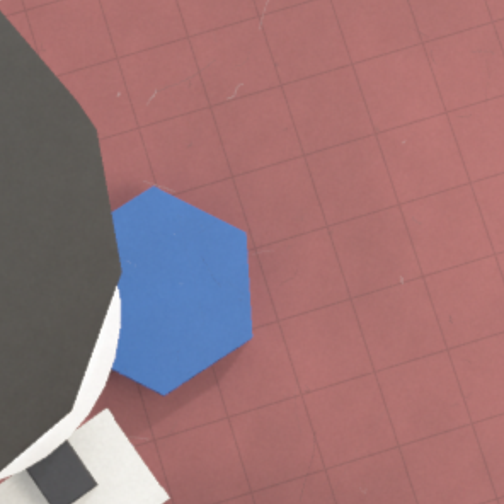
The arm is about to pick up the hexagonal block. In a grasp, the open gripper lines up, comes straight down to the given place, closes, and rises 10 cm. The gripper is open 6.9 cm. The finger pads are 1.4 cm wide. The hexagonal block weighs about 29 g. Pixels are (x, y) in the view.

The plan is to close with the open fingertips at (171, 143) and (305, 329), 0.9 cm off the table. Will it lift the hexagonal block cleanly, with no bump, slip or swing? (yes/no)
no
